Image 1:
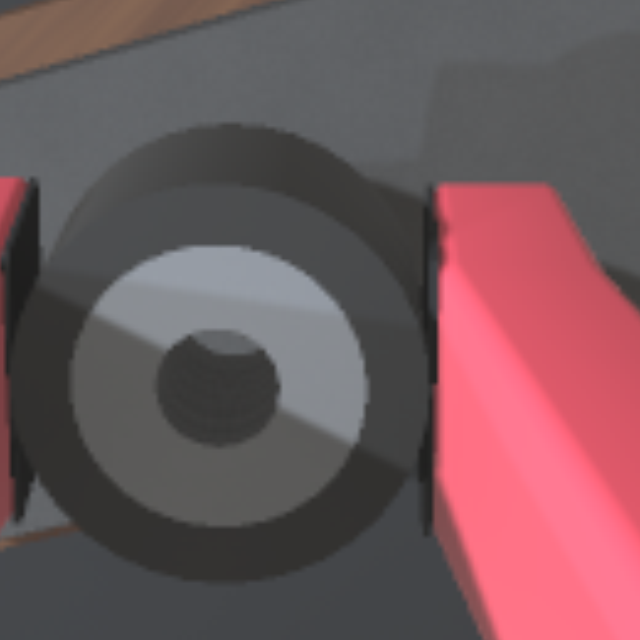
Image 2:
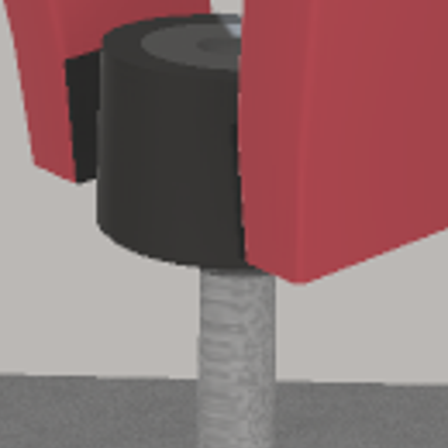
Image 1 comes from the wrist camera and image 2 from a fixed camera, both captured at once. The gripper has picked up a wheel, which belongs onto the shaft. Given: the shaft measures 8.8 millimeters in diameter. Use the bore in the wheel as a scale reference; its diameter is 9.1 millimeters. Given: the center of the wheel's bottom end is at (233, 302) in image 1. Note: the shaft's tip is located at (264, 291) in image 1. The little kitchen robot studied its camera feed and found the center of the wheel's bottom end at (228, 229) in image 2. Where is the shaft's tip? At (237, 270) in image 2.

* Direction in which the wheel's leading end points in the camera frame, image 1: [0.10, -0.24, 0.97]
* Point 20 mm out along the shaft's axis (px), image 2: (239, 97)
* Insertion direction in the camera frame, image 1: [0.23, -0.17, 0.96]
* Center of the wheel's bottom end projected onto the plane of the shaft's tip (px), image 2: (227, 267)
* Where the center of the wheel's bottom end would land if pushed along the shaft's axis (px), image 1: (242, 291)
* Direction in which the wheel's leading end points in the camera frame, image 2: [-0.03, 0.98, 0.19]
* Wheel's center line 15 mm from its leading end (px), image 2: (233, 103)
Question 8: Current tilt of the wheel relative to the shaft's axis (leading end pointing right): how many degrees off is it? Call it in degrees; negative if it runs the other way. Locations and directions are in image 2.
-2
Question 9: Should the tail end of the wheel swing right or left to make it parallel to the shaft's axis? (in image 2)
Left
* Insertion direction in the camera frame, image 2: [-0.01, 1.00, 0.06]
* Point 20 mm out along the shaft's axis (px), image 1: (221, 349)
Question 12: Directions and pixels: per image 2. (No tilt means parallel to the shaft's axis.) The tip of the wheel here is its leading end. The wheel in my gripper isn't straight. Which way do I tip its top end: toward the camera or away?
Away from the camera.
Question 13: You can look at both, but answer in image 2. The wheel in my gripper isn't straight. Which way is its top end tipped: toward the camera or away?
Toward the camera.
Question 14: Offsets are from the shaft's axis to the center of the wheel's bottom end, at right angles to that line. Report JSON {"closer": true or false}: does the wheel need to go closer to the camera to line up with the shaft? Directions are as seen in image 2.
{"closer": true}
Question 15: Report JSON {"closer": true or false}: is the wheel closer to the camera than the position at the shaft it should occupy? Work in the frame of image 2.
{"closer": false}
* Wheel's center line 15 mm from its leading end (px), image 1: (222, 359)
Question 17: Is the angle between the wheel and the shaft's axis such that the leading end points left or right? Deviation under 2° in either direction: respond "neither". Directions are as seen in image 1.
Left
